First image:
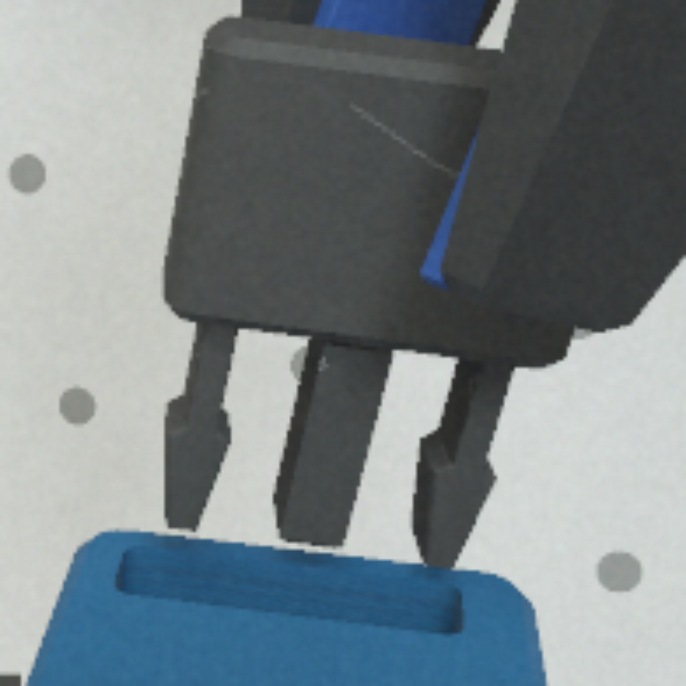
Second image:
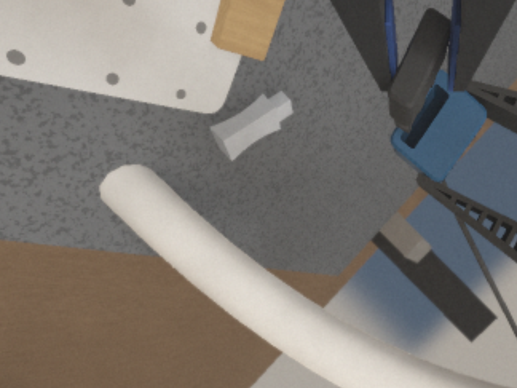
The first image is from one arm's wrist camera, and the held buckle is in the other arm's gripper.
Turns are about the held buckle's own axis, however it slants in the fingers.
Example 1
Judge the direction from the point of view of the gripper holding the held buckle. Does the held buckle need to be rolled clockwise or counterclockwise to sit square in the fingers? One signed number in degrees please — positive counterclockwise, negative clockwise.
+29
